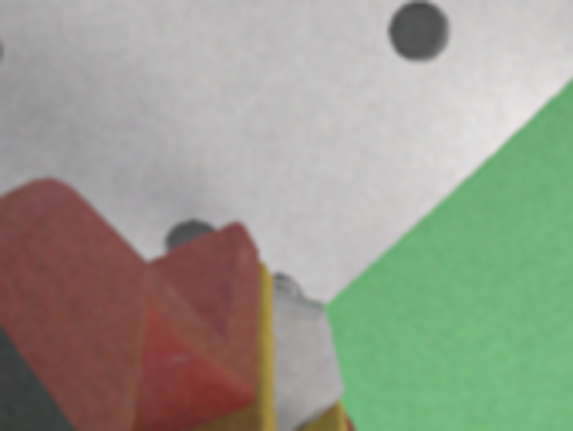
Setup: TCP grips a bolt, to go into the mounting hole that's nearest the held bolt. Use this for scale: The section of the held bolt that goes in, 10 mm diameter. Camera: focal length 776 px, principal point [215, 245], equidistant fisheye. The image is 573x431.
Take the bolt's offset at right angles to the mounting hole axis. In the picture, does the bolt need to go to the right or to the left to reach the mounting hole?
It needs to go to the left.
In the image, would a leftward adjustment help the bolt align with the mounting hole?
Yes
